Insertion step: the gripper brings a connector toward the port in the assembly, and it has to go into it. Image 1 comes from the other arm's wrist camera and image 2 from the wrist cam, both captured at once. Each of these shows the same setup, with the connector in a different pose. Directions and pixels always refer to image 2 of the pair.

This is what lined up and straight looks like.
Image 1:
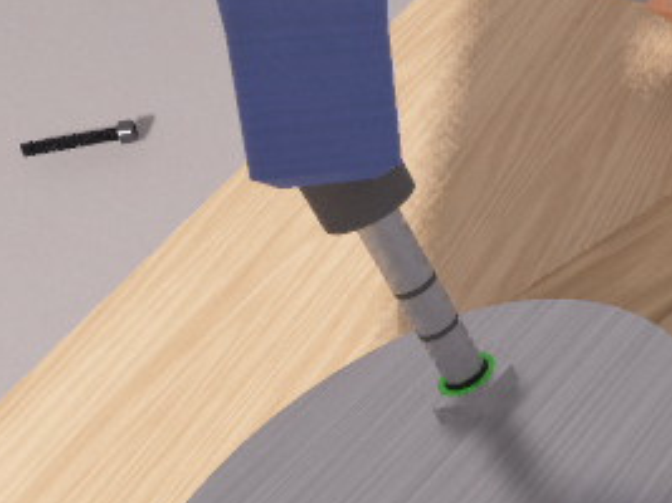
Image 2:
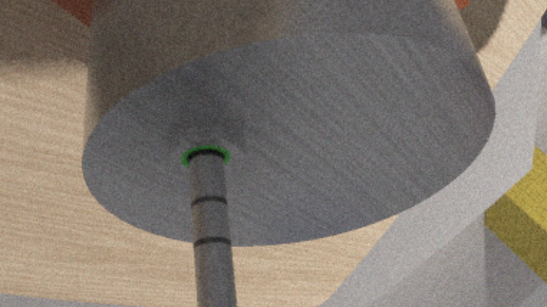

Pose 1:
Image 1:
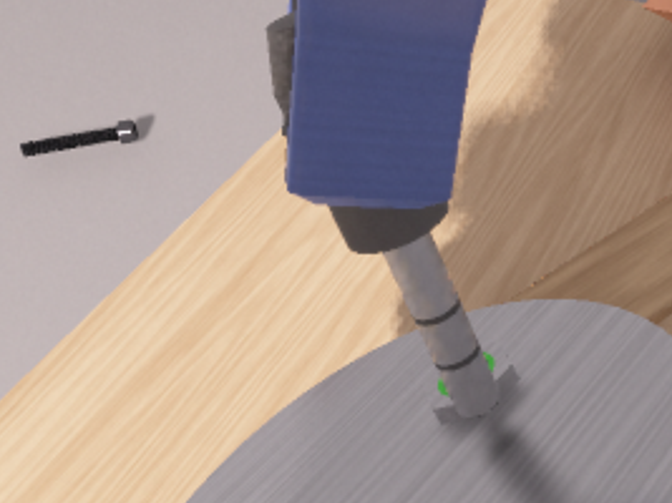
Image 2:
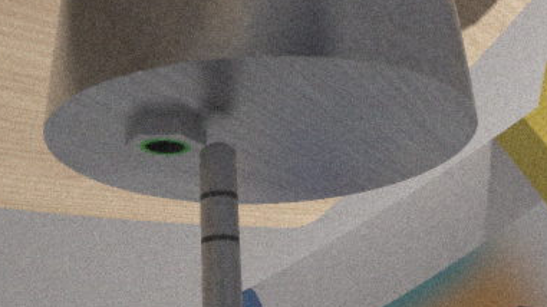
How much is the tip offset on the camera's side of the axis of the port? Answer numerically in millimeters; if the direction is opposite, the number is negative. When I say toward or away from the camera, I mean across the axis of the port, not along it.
1.3
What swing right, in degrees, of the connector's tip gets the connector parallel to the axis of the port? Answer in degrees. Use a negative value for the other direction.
2
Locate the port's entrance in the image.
(165, 147)
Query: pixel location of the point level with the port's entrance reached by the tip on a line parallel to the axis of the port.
(217, 145)
